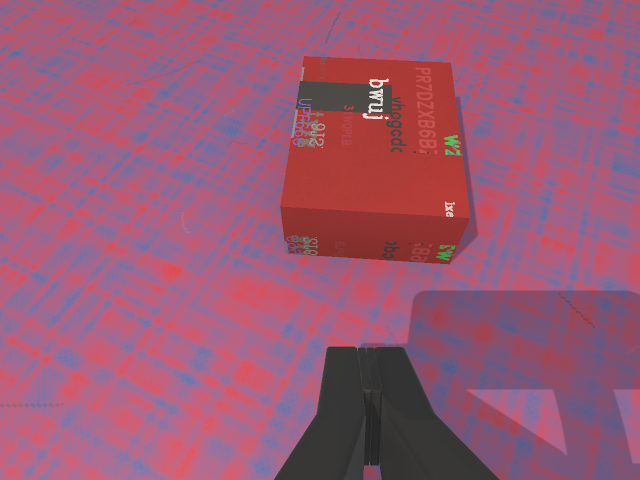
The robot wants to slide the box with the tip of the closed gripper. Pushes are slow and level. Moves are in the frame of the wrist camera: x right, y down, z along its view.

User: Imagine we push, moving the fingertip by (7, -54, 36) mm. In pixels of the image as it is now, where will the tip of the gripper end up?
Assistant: (374, 178)

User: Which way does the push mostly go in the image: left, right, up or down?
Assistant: up

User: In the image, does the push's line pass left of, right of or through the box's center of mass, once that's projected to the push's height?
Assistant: Through it

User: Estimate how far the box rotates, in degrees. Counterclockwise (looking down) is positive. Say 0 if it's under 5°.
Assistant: 0
